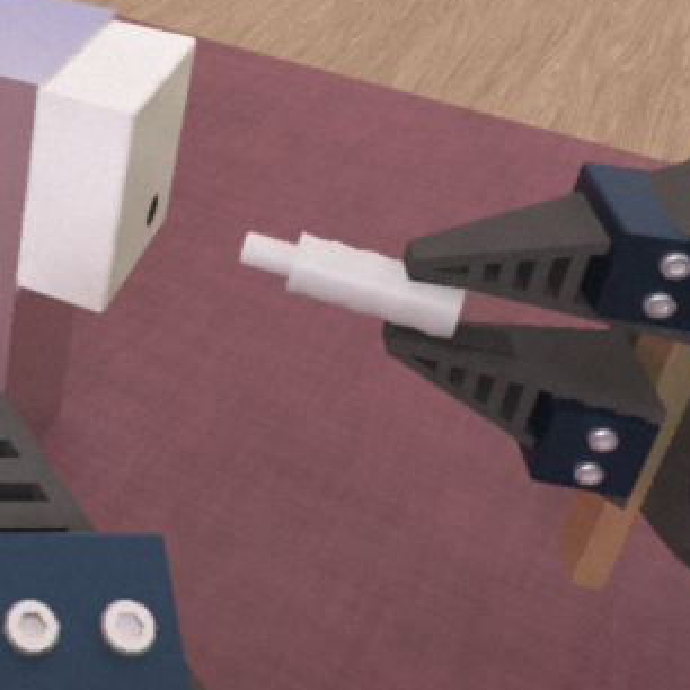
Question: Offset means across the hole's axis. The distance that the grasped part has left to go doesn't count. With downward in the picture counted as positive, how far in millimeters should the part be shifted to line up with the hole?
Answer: -1.9 mm
